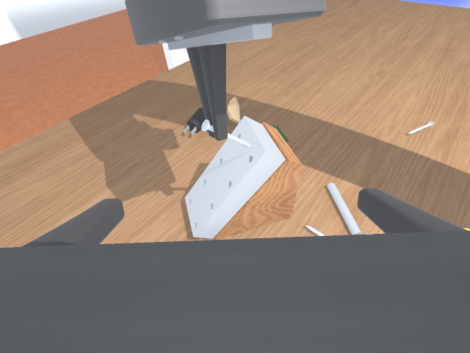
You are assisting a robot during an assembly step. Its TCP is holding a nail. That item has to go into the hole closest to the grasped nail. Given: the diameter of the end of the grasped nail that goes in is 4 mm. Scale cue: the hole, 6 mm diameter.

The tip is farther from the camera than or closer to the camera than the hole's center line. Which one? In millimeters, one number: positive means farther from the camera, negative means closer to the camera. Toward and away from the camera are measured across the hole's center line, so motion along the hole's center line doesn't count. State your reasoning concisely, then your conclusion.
Tip at (252, 147), hole at (250, 159)
Gap along the axis ≈ 2.6 mm
Pushed straight in, it lands at (255, 148)
Its miss has a component of 0.4 px closer to the camera
Scale that way ≈ 0.72 px/mm
Offset = 0.4 / 0.72 = 0.6 mm
=> -0.6

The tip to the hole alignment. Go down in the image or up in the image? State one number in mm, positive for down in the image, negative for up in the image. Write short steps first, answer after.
Tip at (252, 147), hole at (250, 159)
Gap along the axis ≈ 2.6 mm
Pushed straight in, it lands at (255, 148)
Its miss has a component of 11.7 px up in the image
Scale that way ≈ 1.16 px/mm
Offset = 11.7 / 1.16 = 10.1 mm
=> 10.1

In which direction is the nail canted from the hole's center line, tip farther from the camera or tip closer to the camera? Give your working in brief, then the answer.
Tip at (252, 147)
50 mm back along its center line: (205, 125)
If it were straight, that would be at (203, 127)
The difference has a component of 1.5 px closer to the camera
At about 0.61 px/mm, that's 1.5 / 0.61 = 2.5 mm
Its tail end leans asin(2.5 / 50) = 3° that way, so its tip points farther from the camera
=> farther

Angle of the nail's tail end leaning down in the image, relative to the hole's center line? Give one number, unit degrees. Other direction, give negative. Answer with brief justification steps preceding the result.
Tip at (252, 147)
50 mm back along its center line: (205, 125)
If it were straight, that would be at (203, 127)
The difference has a component of 2.2 px up in the image
At about 1.39 px/mm, that's 2.2 / 1.39 = 1.6 mm
Its tail end leans asin(1.6 / 50) = 2° that way, so its tip points down in the image
=> -2

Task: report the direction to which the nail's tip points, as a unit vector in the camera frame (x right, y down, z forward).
[0.73, 0.24, 0.64]
